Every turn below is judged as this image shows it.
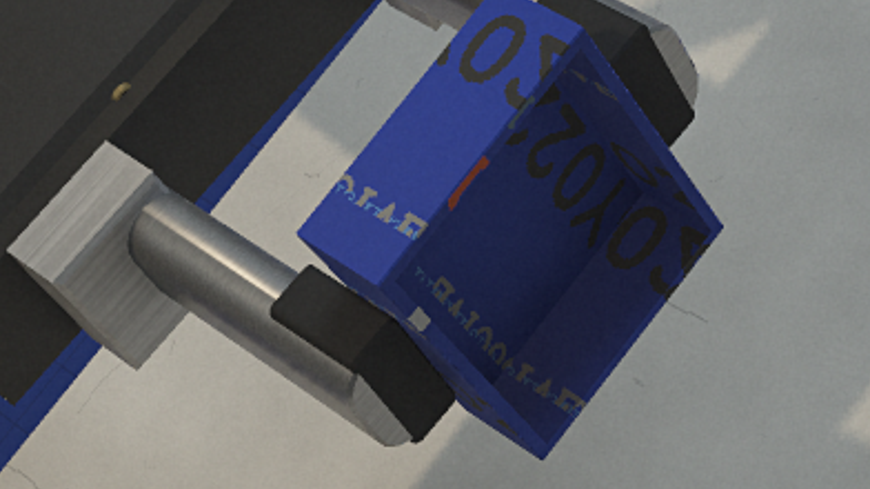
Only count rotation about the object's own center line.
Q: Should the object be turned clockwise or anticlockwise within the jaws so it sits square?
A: clockwise
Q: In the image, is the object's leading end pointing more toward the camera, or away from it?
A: toward
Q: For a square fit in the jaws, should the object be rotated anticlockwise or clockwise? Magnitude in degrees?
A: clockwise, 3.4°
